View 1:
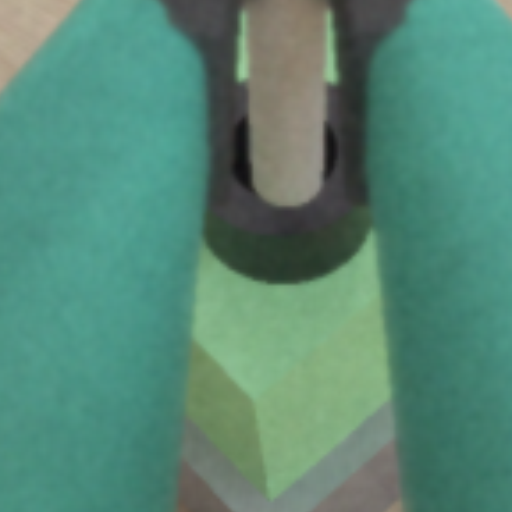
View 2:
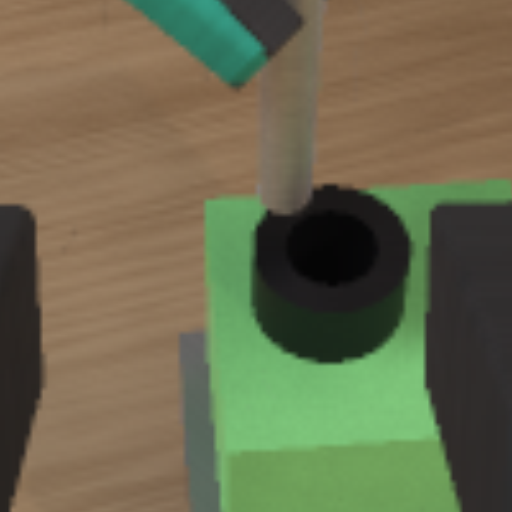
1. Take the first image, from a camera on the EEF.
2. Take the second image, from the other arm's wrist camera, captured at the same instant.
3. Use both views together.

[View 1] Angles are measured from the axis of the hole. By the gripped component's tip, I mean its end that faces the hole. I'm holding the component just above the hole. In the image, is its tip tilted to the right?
No
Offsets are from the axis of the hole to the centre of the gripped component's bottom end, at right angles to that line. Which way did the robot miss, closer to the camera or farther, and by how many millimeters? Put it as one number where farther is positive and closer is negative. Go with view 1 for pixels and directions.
-8 mm
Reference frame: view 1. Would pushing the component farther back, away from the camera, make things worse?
No
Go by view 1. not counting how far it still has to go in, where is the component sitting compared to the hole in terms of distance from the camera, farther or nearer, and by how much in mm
nearer, 8 mm
